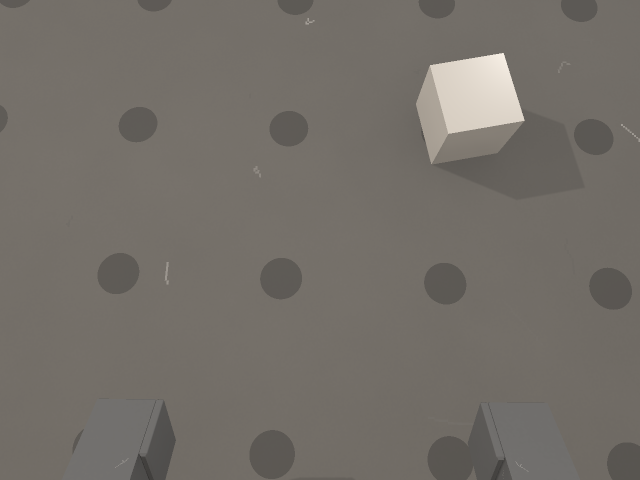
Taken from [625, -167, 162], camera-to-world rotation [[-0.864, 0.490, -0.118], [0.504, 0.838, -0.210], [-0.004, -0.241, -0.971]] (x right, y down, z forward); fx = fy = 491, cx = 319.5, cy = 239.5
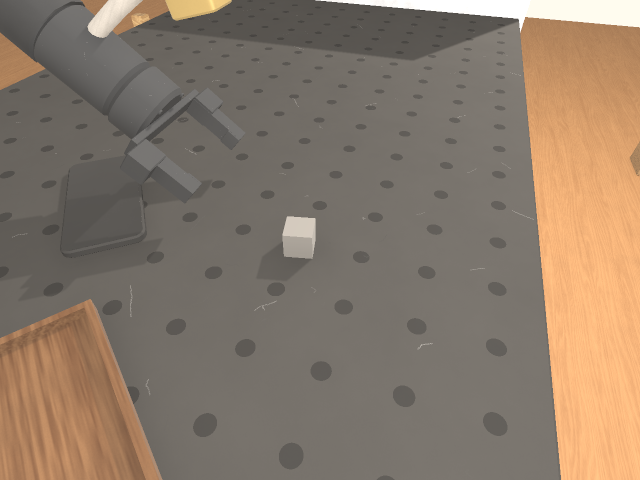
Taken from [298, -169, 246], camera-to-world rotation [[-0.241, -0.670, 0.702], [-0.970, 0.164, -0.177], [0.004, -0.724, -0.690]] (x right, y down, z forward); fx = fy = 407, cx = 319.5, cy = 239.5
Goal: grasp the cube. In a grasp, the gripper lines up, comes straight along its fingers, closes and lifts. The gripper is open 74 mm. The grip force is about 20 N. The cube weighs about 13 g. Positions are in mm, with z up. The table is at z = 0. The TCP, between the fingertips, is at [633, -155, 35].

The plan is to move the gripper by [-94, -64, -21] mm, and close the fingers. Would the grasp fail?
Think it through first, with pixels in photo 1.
Open fingertips: [356, 88] and [576, 90]
Their height above the table: 14 mm
Way in: clear.
The fingers overlap it by 23 mm from their tips.
Width at the pads: 27 mm
Once gripped, the pads press on it head-on.
Weight: about 13 g
Center of mass: [465, 111]
The pads can hold that.
Answer: No
